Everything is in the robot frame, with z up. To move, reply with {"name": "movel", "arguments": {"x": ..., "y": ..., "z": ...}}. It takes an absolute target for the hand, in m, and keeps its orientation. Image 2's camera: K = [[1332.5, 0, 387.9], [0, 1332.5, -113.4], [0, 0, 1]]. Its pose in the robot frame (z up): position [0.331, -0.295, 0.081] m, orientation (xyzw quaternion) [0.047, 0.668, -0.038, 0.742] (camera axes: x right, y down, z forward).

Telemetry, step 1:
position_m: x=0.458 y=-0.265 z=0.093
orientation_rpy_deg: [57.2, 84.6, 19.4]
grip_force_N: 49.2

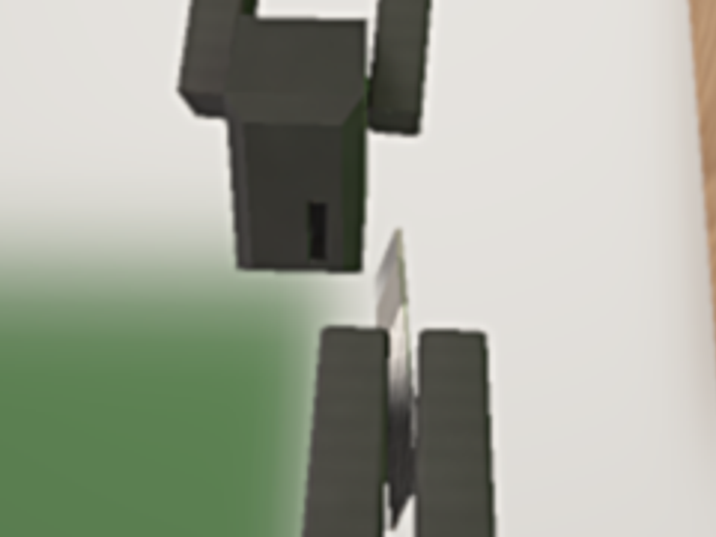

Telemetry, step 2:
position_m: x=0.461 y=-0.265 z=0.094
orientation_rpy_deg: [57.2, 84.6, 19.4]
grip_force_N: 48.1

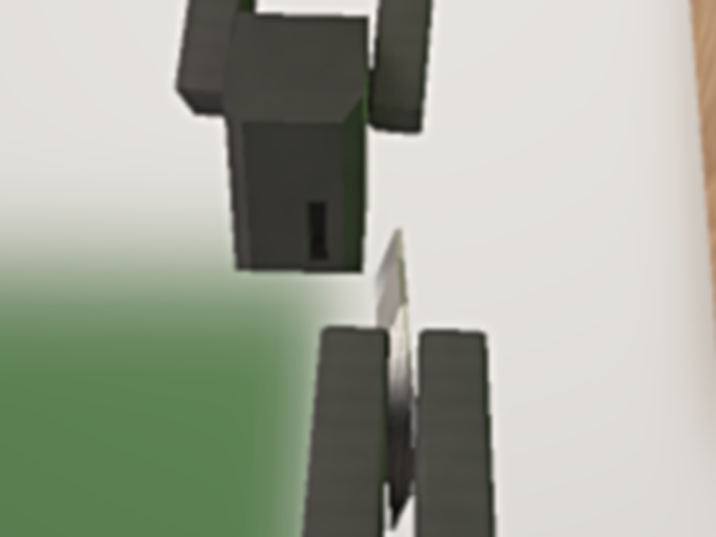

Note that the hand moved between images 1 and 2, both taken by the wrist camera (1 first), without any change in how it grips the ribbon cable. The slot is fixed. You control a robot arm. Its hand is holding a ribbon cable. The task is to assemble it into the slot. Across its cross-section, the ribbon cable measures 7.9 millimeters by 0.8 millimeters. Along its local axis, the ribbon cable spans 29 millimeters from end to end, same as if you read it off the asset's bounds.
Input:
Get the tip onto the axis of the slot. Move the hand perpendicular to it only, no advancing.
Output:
{"name": "movel", "arguments": {"x": 0.462, "y": -0.263, "z": 0.102}}
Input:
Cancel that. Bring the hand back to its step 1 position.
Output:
{"name": "movel", "arguments": {"x": 0.458, "y": -0.265, "z": 0.093}}
